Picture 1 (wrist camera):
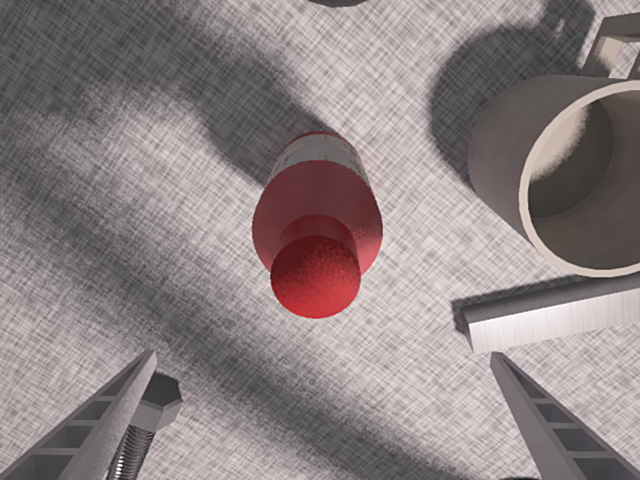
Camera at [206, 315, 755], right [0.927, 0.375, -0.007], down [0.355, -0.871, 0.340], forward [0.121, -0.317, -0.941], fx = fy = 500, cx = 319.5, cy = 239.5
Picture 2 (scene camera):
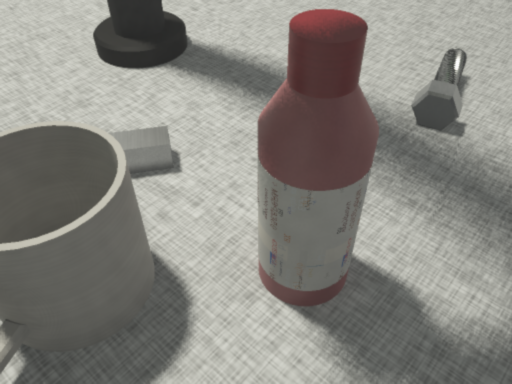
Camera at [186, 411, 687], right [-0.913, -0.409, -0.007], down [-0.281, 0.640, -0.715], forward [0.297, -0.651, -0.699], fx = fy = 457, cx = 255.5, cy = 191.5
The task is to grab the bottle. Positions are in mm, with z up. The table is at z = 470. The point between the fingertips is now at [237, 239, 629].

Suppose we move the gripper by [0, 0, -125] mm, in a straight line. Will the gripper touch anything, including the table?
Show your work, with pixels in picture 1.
Path of the gripper's tip: [322, 358] to [323, 225]
Height above the table: 159 mm to 34 mm
After 117 mm, the body of the gripper hits the bottle at [331, 315].
Answer: Yes

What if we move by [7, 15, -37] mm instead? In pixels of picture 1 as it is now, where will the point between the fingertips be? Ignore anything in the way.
[357, 272]

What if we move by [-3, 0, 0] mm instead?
[313, 354]

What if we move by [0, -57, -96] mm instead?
[281, 341]

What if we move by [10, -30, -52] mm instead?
[317, 353]

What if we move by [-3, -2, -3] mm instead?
[310, 354]

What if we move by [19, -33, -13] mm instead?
[338, 431]

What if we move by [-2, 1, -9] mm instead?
[318, 337]

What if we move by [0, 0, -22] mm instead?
[321, 320]
